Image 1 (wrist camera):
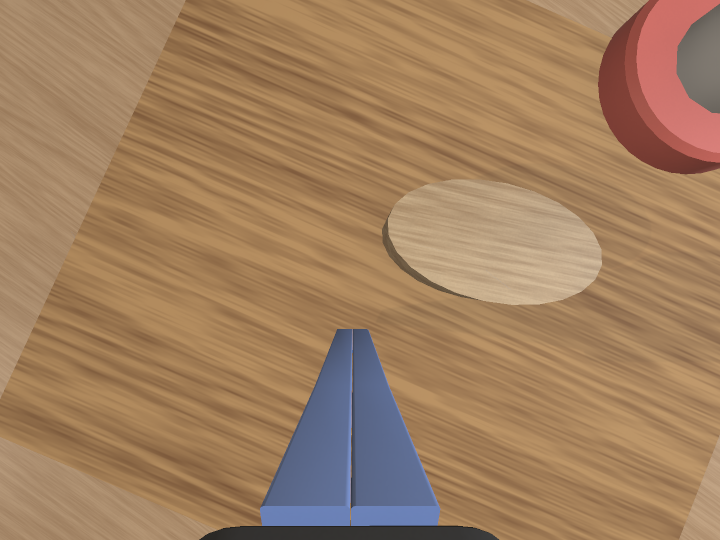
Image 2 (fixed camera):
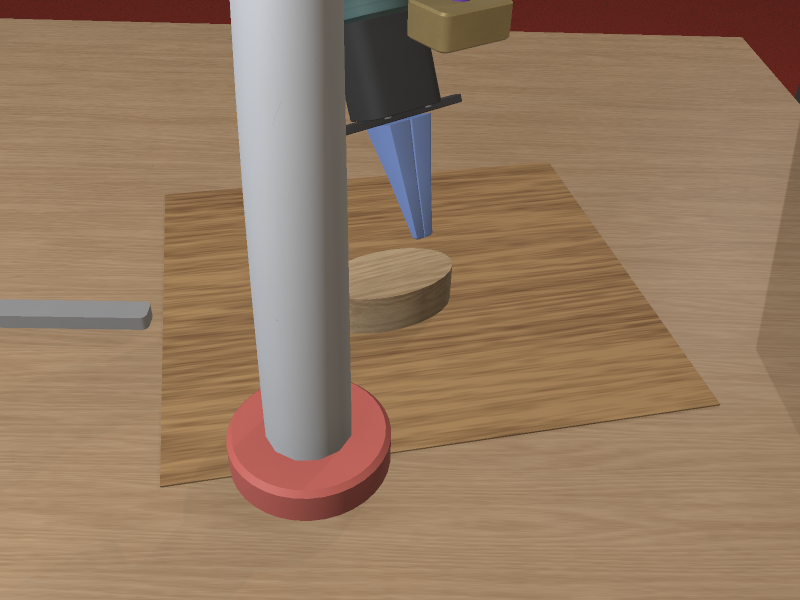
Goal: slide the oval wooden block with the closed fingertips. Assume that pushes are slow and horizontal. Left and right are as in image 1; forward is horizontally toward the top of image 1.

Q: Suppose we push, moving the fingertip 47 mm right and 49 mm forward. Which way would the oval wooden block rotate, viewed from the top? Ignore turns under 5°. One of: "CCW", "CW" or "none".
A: CW

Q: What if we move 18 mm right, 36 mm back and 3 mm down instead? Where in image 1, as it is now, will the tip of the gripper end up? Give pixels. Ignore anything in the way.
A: (391, 411)

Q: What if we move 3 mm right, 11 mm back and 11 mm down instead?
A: (359, 352)

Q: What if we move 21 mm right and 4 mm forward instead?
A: (398, 324)

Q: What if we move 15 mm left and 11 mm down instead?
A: (322, 329)

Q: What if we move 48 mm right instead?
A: (457, 332)
